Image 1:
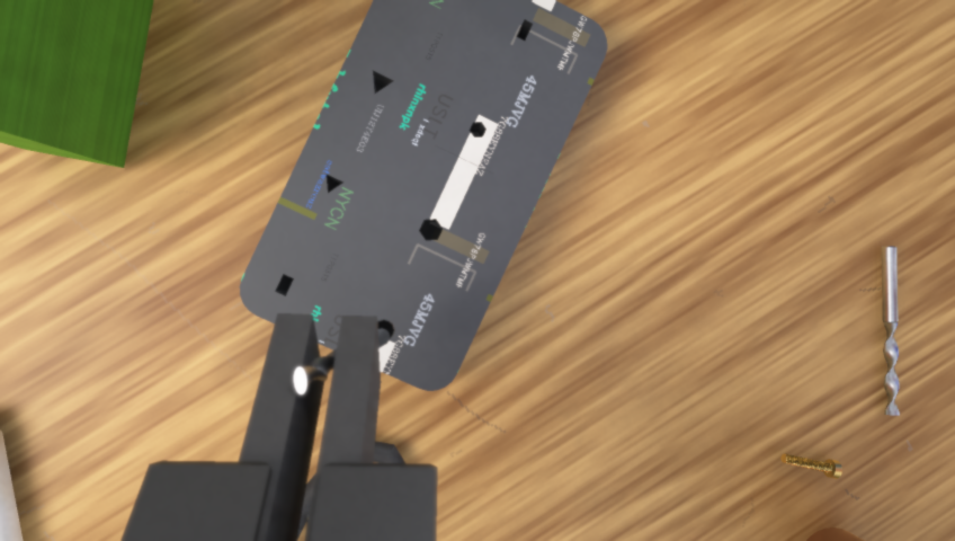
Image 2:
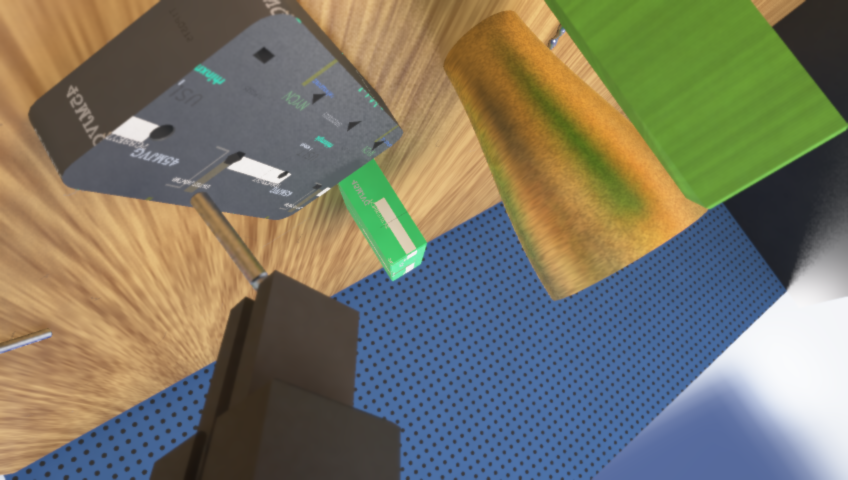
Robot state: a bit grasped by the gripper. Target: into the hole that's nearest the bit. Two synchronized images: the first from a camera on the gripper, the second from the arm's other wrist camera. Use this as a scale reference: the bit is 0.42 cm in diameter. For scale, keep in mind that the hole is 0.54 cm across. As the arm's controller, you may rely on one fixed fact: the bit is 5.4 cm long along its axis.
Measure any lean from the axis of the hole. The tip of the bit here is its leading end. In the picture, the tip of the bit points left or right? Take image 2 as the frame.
left
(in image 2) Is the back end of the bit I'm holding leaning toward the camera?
Yes.
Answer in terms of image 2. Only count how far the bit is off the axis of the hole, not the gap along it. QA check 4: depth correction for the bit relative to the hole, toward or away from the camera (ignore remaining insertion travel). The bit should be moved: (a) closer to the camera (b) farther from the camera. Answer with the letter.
a
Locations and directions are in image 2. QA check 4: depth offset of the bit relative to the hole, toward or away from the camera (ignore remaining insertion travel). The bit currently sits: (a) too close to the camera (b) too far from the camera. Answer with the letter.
b
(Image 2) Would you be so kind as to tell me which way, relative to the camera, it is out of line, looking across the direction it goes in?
Away from the camera
